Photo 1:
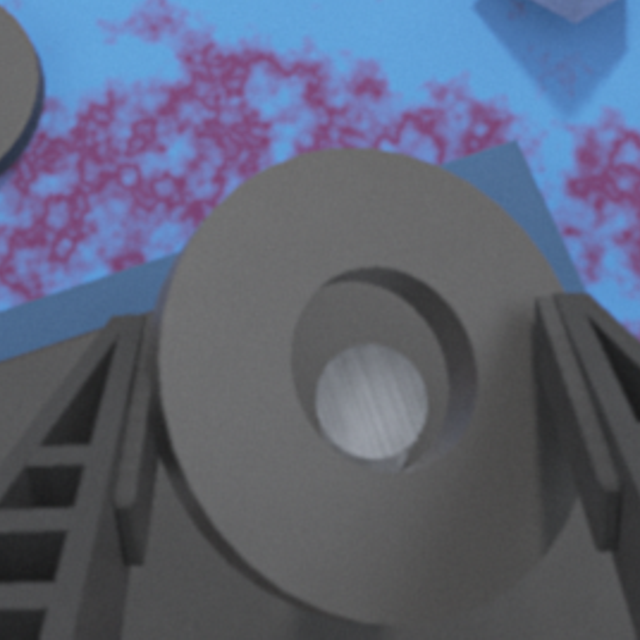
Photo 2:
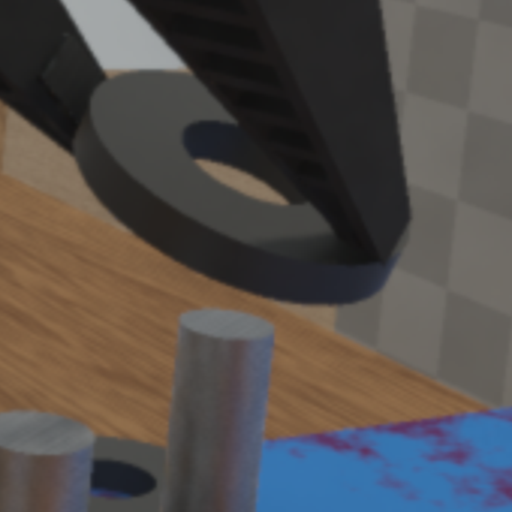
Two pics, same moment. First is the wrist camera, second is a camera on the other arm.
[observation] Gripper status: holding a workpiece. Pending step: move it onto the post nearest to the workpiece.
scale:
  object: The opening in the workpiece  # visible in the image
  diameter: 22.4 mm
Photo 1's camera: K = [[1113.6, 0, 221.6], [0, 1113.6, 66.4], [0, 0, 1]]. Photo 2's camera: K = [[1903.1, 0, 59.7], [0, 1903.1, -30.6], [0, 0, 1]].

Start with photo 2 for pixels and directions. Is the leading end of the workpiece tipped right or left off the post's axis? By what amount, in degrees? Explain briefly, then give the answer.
Leading end at (232, 201)
10 mm back along its center line: (257, 146)
If it were straight, that would be at (238, 137)
The difference has a component of 19.4 px right
At about 6.69 px/mm, that's 19.4 / 6.69 = 2.9 mm
Its top leans asin(2.9 / 10) = 17° that way, so its leading end points left
So: 17 deg left
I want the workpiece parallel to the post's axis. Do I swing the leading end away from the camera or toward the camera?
toward
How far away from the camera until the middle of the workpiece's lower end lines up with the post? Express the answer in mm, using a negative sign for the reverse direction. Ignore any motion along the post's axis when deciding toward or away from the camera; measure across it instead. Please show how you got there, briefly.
Leading end at (232, 201), post at (227, 323)
Gap along the axis ≈ 18.7 mm
Pushed straight on, it lands at (220, 320)
Its miss has a component of 2.2 px away from the camera
Scale that way ≈ 1.93 px/mm
Offset = 2.2 / 1.93 = 1.1 mm
So: -1.1
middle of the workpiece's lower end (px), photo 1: (360, 376)
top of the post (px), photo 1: (371, 400)
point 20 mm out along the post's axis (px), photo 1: (374, 376)
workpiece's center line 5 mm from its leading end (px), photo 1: (377, 369)
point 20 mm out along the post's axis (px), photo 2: (240, 195)
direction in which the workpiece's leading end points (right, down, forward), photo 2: [-0.34, 0.87, 0.36]
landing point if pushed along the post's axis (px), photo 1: (359, 399)
